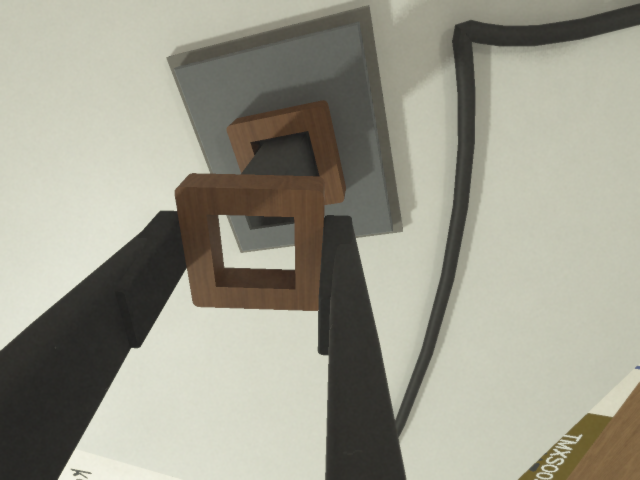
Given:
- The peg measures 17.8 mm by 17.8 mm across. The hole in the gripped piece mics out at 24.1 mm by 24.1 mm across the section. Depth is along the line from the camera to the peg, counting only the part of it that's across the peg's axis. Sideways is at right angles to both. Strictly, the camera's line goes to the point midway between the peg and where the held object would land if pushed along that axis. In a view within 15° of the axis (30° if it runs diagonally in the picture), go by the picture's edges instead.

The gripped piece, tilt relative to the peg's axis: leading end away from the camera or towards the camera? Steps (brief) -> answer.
Leading end at (259, 235)
10 mm back along its center line: (253, 252)
If it were straight, that would be at (250, 253)
The difference has a component of 2.3 px towards the camera
At about 2.77 px/mm, that's 2.3 / 2.77 = 0.8 mm
Its tail end leans asin(0.8 / 10) = 5° that way, so its leading end points away from the camera
Answer: Away
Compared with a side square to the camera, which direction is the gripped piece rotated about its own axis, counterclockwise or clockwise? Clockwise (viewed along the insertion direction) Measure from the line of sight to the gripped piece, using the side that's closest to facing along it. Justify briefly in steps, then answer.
Across its leading end, its midline runs from (195, 233) to (323, 237)
Square to the camera, that would run from (196, 214) to (319, 256)
So it's rolled about 20° counterclockwise
Answer: Counterclockwise
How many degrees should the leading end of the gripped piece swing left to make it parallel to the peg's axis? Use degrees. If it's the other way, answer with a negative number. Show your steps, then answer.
Leading end at (259, 235)
10 mm back along its center line: (253, 252)
If it were straight, that would be at (250, 253)
The difference has a component of 2.1 px right
At about 3.48 px/mm, that's 2.1 / 3.48 = 0.6 mm
Its tail end leans asin(0.6 / 10) = 3° that way, so its leading end points left
Answer: -3
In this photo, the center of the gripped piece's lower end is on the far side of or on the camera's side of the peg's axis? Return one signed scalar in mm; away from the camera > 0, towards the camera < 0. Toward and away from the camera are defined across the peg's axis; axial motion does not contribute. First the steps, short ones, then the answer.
Leading end at (259, 235), peg at (265, 206)
Gap along the axis ≈ 12.6 mm
Pushed straight on, it lands at (268, 216)
Its miss has a component of 7.8 px away from the camera
Scale that way ≈ 2.57 px/mm
Offset = 7.8 / 2.57 = 3.0 mm
Answer: +3.0
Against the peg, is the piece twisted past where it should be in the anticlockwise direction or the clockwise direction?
clockwise
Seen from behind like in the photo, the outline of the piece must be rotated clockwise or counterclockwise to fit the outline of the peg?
counterclockwise
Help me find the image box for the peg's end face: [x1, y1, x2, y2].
[238, 183, 291, 227]
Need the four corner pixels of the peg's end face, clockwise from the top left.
(238, 189), (279, 183), (291, 221), (251, 227)
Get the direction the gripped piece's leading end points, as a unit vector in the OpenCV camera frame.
[0.04, -0.48, 0.87]
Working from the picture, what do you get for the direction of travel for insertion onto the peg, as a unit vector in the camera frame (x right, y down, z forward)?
[0.13, -0.52, 0.84]
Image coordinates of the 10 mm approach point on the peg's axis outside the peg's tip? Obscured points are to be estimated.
(257, 220)
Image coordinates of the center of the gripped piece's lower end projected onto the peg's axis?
(255, 224)
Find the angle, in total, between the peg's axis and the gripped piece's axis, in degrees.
6
